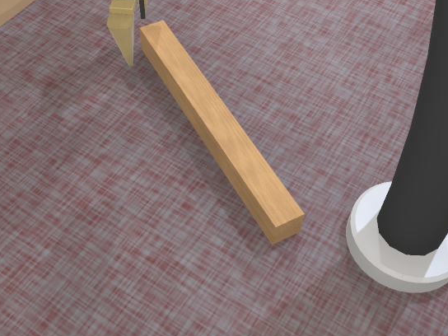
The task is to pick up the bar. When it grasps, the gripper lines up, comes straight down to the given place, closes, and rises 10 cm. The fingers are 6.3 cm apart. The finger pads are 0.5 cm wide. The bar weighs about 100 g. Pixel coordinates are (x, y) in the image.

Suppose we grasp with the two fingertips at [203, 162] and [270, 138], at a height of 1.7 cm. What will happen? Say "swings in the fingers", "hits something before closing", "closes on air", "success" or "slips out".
success
